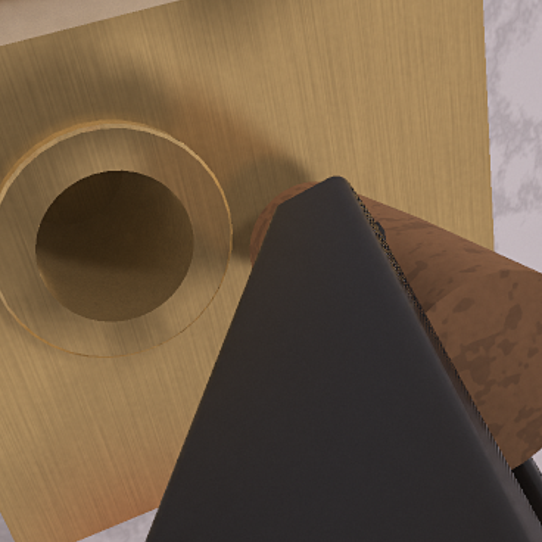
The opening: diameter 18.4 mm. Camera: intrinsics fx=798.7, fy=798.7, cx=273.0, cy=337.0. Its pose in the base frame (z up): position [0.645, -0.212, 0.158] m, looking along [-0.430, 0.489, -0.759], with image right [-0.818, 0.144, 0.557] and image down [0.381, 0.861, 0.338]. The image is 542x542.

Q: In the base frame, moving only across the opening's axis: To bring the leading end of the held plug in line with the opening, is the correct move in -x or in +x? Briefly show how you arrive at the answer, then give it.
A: Move right ≈ -22.4 mm, along [-0.97, 0.15, 0.21]
Move down in the image ≈ -1.0 mm, along [0.15, 0.99, -0.04]
x: -22.4 × -0.97 + -1.0 × 0.15 = 21.6 mm
=> +x
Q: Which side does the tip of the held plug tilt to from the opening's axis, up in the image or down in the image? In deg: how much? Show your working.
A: Tip at (310, 245)
30 mm back along its center line: (435, 340)
If it were straight, that would be at (448, 353)
The difference has a component of 15.7 px up in the image
At about 10.04 px/mm, that's 15.7 / 10.04 = 1.6 mm
Its back end leans asin(1.6 / 30) = 3° that way, so its tip points down in the image
=> Down, 3°
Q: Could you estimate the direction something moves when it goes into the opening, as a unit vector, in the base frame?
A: [-0.21, -0.01, -0.98]
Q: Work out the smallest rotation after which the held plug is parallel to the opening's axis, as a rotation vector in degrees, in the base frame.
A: [-3, -2, 1]
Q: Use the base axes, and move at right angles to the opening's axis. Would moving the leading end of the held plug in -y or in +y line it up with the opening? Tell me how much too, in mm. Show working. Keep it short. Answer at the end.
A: Move right ≈ -22.4 mm, along [-0.97, 0.15, 0.21]
Move down in the image ≈ -1.0 mm, along [0.15, 0.99, -0.04]
y: -22.4 × 0.15 + -1.0 × 0.99 = -4.4 mm
=> -y, 4.4 mm
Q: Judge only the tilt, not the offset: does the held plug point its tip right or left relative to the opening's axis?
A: Right
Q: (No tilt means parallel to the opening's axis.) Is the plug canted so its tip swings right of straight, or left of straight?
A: Right
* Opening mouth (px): (117, 249)
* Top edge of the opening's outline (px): (110, 170)
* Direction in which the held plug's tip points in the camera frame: [-0.33, -0.38, 0.87]
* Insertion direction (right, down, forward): [-0.37, -0.42, 0.83]
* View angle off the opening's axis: 23°
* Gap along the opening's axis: 4.6 mm
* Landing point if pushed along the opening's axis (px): (295, 233)
